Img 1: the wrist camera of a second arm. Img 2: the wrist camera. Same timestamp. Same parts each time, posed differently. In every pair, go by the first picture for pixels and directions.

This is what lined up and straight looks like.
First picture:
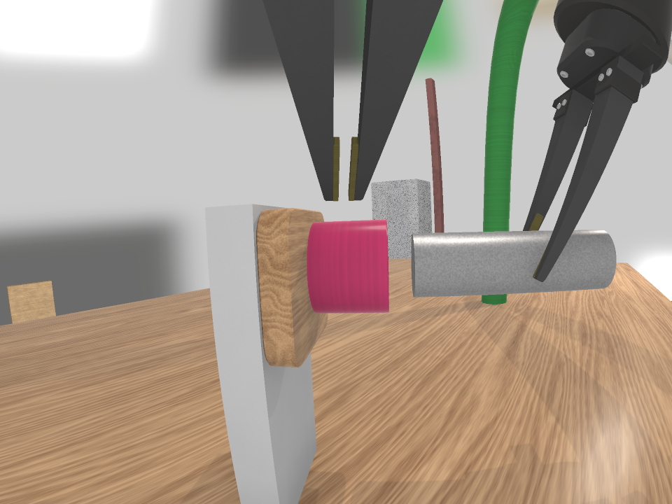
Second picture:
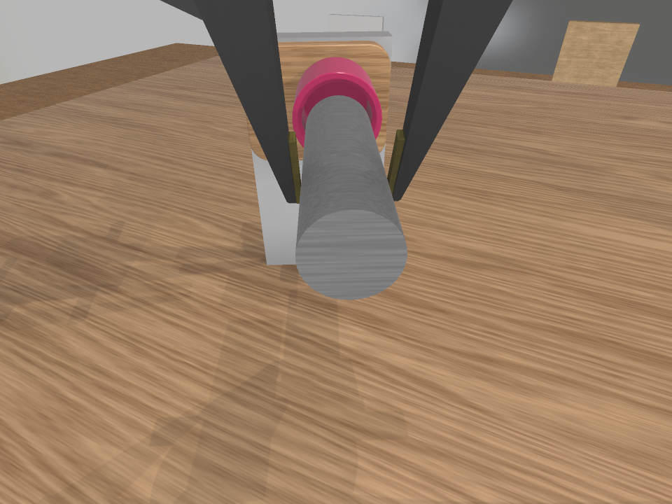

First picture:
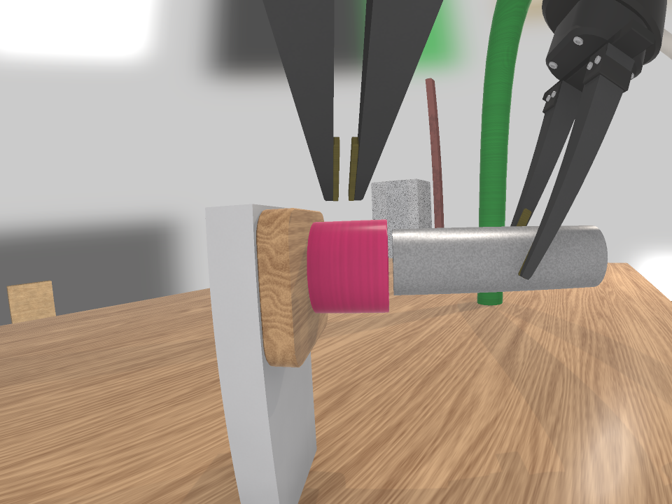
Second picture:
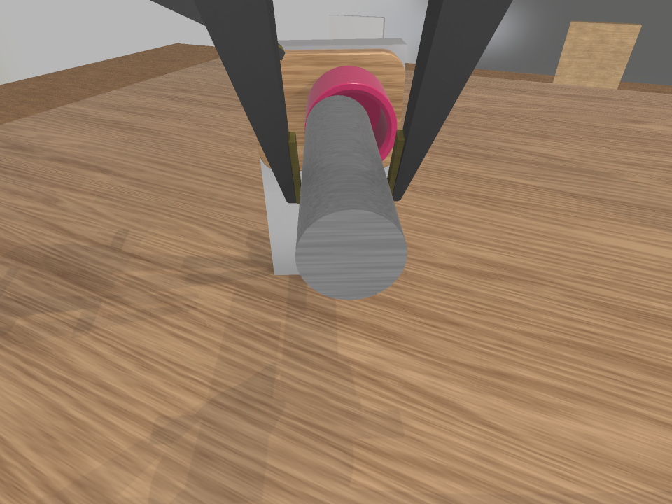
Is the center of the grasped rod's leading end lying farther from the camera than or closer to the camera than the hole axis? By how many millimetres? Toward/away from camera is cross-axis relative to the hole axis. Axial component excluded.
Closer, 7 mm
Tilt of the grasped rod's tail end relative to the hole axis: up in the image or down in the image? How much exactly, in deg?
0°
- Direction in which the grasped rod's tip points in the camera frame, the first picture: [-0.99, 0.03, 0.15]

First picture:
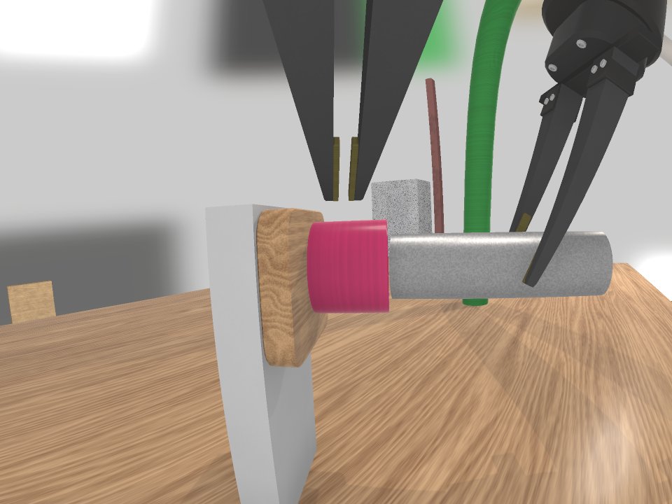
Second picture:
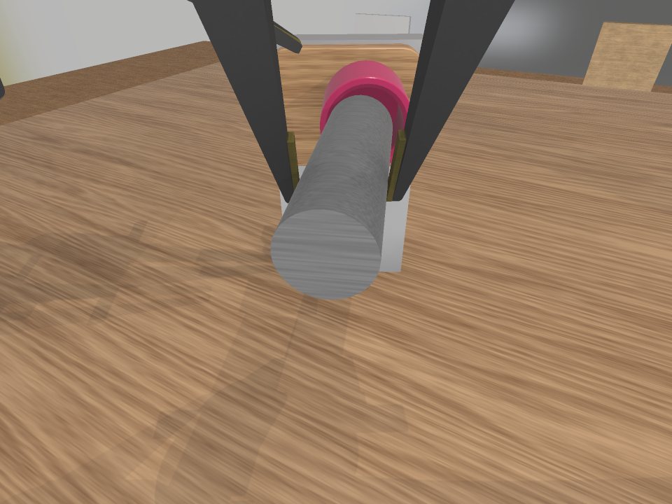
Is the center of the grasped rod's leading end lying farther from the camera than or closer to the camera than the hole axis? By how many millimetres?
Closer, 3 mm
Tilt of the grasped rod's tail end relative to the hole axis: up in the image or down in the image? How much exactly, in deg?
Down, 1°
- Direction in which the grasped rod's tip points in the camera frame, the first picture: [-0.96, 0.01, 0.26]
